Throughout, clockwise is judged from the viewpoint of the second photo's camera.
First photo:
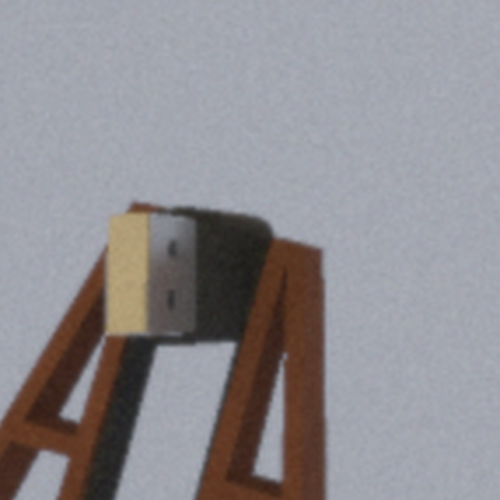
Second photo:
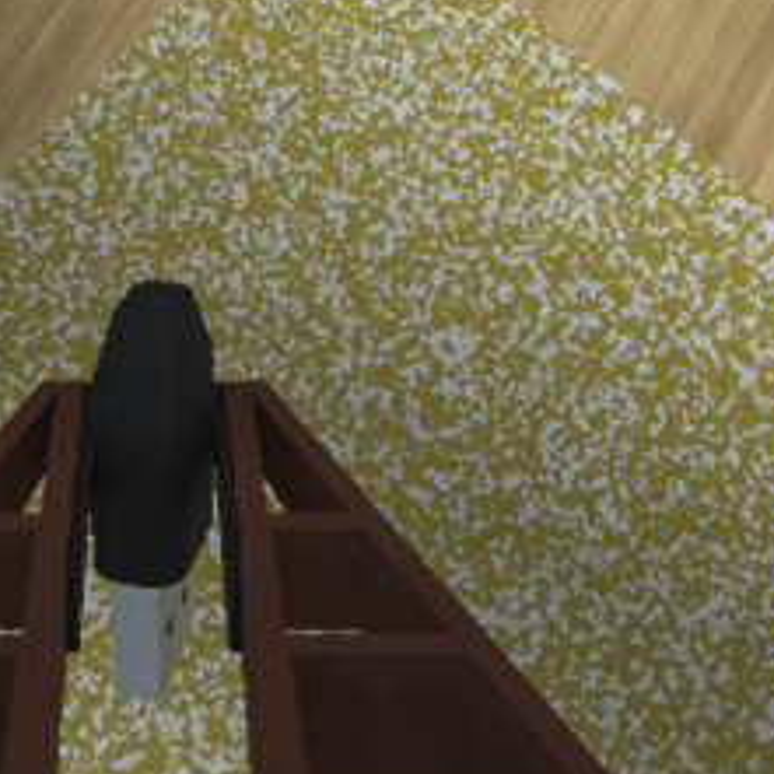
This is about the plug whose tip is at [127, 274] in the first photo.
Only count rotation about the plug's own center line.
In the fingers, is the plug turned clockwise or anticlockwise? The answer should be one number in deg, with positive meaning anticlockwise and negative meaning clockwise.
-16
